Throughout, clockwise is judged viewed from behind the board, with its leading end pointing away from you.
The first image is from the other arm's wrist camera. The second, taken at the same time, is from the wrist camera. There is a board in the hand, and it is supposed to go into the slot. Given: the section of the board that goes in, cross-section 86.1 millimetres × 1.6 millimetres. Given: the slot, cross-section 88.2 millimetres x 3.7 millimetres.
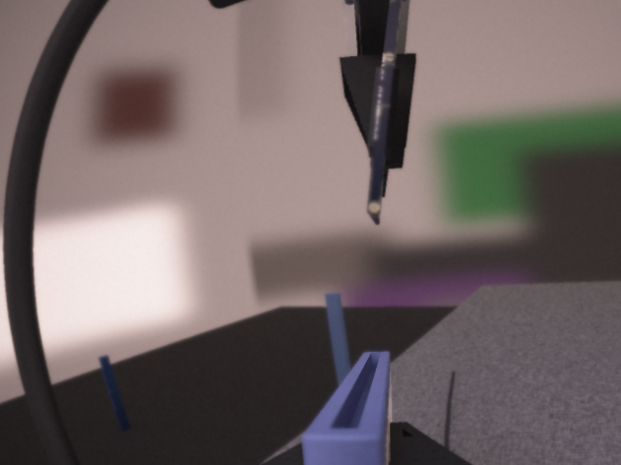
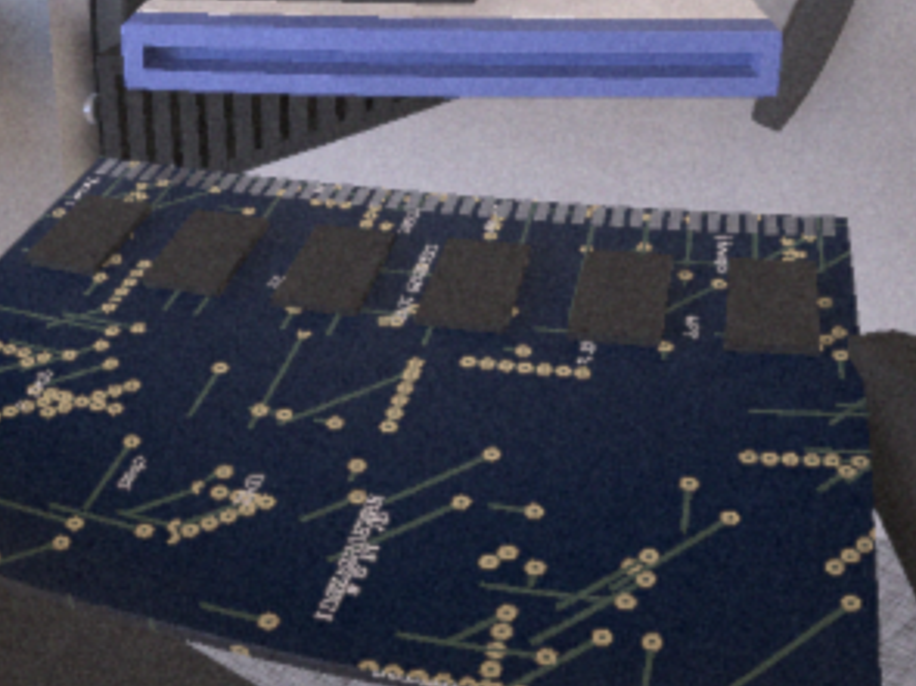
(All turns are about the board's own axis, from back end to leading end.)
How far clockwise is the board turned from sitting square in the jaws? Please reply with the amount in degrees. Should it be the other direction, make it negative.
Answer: -2

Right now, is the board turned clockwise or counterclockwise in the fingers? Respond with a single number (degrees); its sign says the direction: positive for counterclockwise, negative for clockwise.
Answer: 2
